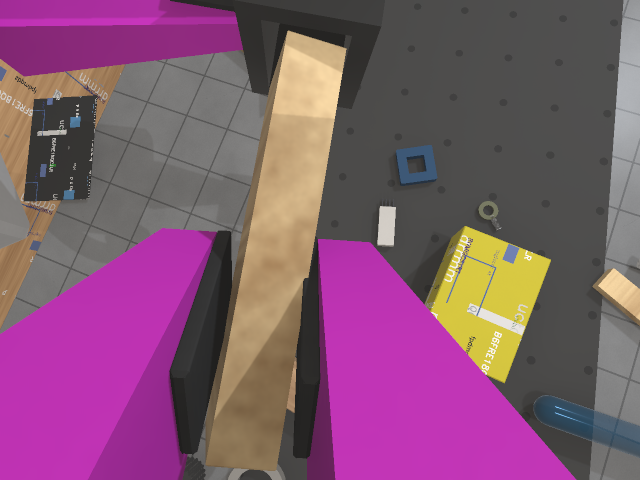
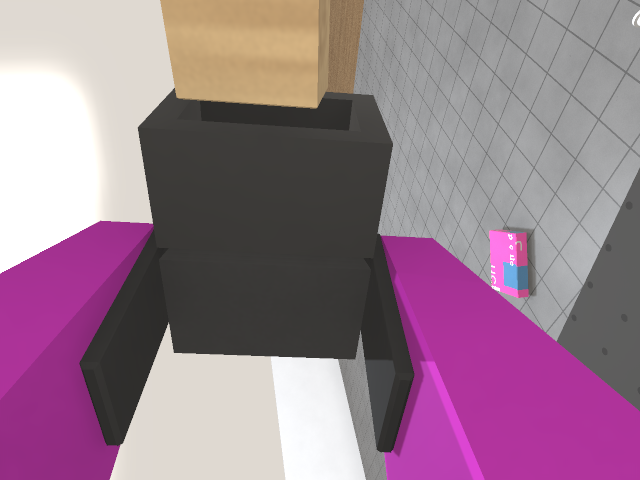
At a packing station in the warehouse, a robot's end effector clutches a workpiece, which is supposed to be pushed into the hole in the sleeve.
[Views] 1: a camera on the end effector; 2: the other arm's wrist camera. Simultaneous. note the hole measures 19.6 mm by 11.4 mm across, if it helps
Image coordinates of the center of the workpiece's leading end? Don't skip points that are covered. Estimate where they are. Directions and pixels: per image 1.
x=304, y=69
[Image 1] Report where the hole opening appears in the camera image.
x=304, y=65
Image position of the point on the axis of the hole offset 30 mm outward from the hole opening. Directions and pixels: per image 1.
x=272, y=270
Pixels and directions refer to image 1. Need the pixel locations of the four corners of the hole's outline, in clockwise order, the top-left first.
x=260, y=19, x=352, y=36, x=336, y=99, x=268, y=87
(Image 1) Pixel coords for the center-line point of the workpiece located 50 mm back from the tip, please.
x=236, y=441
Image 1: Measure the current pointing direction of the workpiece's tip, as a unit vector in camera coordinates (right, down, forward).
[0.16, -0.98, 0.15]
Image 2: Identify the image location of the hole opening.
x=273, y=108
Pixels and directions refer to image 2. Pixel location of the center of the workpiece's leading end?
x=255, y=93
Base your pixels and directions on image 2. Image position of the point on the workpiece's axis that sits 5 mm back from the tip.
x=252, y=47
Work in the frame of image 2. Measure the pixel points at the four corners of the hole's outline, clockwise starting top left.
x=199, y=89, x=352, y=100, x=360, y=131, x=176, y=119
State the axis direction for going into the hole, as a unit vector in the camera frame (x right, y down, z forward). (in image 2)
[-0.07, 0.83, 0.56]
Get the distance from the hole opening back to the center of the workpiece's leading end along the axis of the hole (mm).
1.5 mm
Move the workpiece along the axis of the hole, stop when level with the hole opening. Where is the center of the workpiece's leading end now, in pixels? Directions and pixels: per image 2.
x=255, y=107
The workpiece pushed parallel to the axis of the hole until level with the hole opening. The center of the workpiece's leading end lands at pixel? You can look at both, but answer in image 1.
x=305, y=58
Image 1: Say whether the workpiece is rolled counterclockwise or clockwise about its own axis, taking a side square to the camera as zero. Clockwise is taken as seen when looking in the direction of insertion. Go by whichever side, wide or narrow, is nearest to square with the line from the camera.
Clockwise
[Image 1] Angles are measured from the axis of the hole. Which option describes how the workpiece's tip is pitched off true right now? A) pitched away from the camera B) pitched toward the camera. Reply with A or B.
A
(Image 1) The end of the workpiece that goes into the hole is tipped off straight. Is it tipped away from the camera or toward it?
away
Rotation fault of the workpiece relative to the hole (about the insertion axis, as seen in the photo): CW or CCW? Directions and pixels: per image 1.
CW
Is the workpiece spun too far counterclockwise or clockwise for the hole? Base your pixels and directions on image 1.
Clockwise
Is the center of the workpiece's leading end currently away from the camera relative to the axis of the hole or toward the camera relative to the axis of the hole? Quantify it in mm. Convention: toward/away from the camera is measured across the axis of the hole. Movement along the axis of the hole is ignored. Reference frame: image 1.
Toward, 2.1 mm
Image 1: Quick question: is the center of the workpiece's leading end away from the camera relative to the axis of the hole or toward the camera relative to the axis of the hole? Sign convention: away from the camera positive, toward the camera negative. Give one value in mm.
-2.1
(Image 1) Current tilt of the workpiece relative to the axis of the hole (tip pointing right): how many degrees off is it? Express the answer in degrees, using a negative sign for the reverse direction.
1
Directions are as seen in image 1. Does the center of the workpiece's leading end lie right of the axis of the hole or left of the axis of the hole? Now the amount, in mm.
0.0 mm
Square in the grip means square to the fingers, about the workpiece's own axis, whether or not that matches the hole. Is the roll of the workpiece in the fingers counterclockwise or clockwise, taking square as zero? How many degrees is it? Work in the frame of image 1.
Clockwise, 10°
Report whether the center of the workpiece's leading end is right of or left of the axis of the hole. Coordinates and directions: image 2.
Left
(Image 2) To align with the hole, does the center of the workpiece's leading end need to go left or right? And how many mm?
Right, 2.1 mm
